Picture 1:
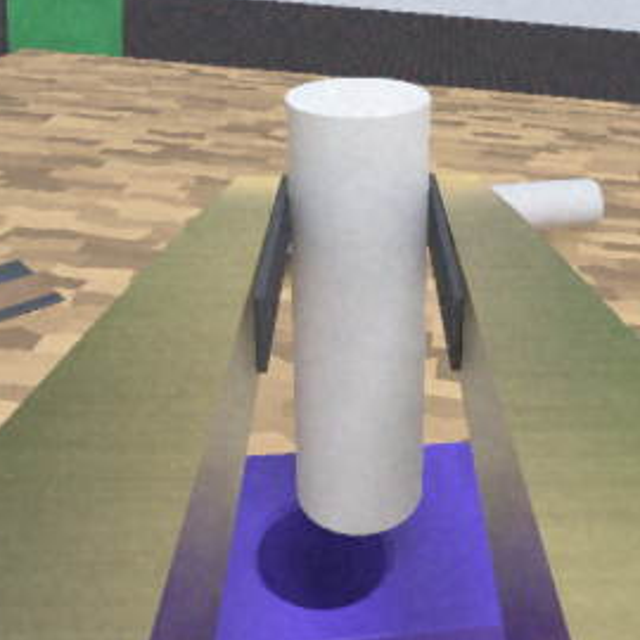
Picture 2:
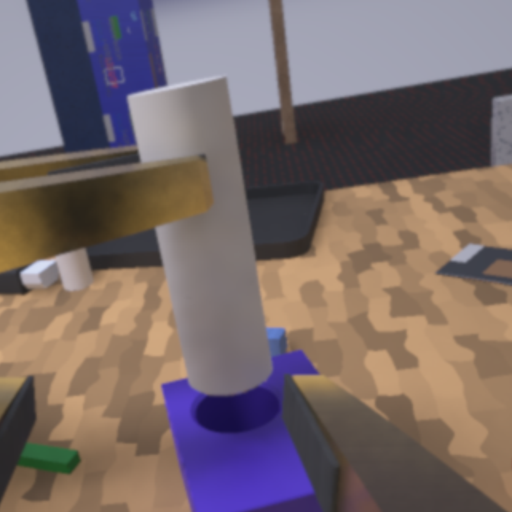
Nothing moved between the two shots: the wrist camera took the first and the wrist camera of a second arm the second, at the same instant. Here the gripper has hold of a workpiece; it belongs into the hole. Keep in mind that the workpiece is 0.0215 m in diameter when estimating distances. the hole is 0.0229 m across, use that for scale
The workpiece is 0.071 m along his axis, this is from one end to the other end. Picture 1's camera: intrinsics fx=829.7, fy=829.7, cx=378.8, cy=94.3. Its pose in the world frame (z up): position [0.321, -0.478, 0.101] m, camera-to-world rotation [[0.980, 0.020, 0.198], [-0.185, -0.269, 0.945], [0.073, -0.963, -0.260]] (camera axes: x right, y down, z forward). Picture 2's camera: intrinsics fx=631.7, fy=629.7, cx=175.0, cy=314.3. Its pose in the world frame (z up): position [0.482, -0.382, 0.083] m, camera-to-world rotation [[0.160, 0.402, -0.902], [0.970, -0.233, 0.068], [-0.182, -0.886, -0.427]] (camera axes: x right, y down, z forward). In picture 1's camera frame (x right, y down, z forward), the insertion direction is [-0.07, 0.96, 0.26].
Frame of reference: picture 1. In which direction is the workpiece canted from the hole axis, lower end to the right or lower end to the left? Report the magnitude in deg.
right, 4.0 degrees
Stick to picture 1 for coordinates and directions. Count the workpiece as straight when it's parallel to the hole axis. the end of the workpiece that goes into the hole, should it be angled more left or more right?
left
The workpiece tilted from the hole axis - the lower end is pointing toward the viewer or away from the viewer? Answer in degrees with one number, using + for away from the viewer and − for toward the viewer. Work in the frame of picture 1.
0.9
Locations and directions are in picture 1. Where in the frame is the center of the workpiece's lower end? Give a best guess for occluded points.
(359, 490)
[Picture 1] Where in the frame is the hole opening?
(322, 548)
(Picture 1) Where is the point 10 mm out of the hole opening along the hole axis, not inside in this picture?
(325, 501)
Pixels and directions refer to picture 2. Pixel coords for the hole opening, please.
(236, 404)
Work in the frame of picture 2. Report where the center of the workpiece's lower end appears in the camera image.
(230, 376)
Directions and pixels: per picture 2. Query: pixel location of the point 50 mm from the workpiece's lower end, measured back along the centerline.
(194, 181)
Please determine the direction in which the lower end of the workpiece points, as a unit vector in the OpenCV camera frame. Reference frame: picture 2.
[0.19, 0.91, 0.36]
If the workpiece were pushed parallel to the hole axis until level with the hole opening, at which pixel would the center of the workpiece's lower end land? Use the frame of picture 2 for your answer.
(237, 416)
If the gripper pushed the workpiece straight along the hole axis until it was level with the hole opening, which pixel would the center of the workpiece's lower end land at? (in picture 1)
(354, 550)
